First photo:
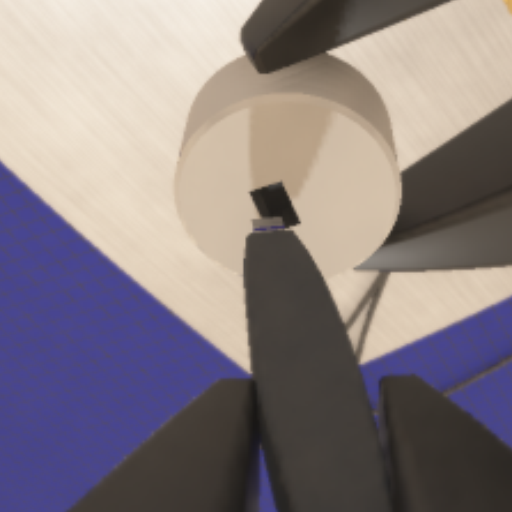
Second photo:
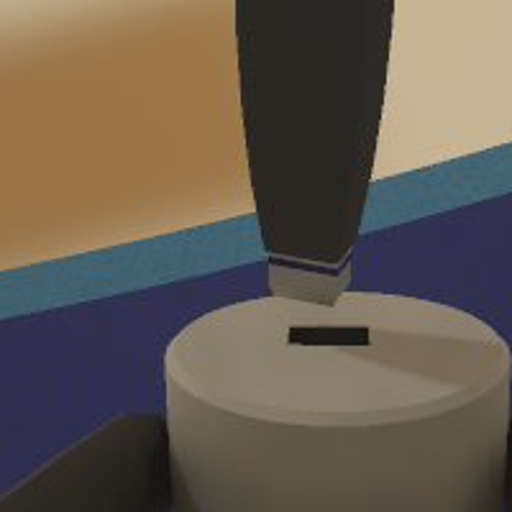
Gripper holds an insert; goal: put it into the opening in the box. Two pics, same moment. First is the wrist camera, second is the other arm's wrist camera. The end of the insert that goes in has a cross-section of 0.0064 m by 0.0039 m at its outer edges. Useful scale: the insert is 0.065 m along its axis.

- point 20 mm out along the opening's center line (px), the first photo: (271, 298)
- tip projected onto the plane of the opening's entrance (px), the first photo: (267, 221)
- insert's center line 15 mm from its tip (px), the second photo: (313, 142)
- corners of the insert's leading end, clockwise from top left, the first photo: (253, 219), (278, 216), (280, 252), (255, 254)
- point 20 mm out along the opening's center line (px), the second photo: (328, 122)
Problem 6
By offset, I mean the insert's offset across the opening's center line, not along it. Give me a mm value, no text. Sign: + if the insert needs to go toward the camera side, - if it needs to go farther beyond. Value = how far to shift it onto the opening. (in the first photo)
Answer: 2.3
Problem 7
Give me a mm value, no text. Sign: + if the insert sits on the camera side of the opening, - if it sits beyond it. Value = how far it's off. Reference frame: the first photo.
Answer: -2.3
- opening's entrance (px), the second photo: (328, 335)
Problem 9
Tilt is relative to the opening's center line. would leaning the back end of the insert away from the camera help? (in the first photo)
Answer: yes
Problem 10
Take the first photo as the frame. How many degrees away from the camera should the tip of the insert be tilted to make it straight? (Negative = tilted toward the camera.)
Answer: -5°
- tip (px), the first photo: (267, 236)
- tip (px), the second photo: (309, 293)
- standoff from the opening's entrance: 3.5 mm
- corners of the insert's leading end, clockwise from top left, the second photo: (288, 280), (344, 290), (332, 306), (275, 295)
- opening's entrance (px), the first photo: (275, 207)
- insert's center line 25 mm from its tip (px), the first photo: (293, 343)
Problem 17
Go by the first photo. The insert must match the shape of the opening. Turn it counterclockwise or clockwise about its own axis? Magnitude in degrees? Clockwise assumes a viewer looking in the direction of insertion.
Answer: counterclockwise, 19 degrees
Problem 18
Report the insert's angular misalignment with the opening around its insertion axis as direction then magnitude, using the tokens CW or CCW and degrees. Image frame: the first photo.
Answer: CW 19
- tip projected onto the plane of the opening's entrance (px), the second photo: (310, 328)
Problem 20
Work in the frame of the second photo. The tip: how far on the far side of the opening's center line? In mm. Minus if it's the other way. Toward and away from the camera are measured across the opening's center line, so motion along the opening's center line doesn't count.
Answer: 1.8
